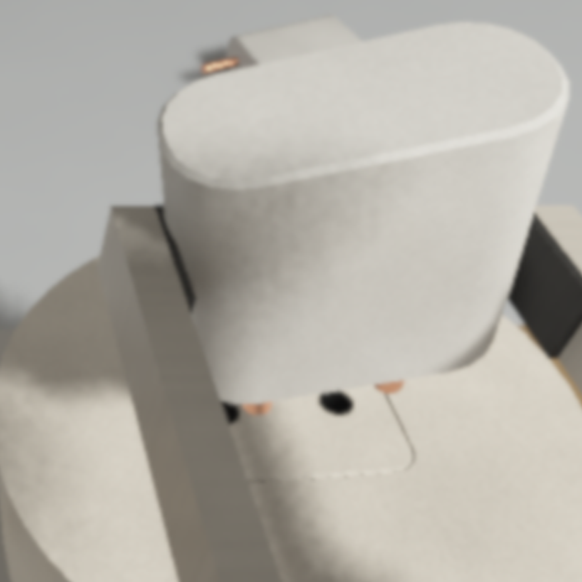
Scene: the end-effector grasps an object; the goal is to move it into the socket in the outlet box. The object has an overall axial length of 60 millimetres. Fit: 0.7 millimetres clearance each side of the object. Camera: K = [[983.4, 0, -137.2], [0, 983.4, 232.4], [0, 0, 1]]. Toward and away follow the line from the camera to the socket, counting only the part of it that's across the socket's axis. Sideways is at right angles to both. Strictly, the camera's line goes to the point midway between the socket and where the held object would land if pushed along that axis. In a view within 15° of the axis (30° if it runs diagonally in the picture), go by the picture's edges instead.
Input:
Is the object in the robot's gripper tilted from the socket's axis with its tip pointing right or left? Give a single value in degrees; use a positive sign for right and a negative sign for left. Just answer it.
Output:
4

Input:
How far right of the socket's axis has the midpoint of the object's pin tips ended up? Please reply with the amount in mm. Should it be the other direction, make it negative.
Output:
5.6

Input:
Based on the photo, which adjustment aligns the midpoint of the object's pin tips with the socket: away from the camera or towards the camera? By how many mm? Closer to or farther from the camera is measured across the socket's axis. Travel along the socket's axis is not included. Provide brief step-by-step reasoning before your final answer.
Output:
Tip at (321, 394), socket at (279, 407)
Gap along the axis ≈ 18.4 mm
Pushed straight in, it lands at (304, 464)
Its miss has a component of 48.9 px towards the camera
Scale that way ≈ 4.67 px/mm
Offset = 48.9 / 4.67 = 10.5 mm
Answer: away, 10.5 mm

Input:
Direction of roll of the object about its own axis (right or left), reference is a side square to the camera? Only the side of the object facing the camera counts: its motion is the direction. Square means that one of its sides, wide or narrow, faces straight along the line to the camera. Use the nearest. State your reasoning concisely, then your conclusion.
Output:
Across its tip, its midline runs from (242, 406) to (402, 381)
Square to the camera, that would run from (240, 382) to (407, 406)
So it's rolled about 22° right
Answer: right

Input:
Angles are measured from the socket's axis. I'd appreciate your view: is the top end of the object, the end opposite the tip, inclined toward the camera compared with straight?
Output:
Yes

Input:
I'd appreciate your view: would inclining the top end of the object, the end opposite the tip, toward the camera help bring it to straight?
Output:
No
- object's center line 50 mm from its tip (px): (344, 162)
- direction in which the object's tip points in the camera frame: [0.27, 0.66, 0.70]
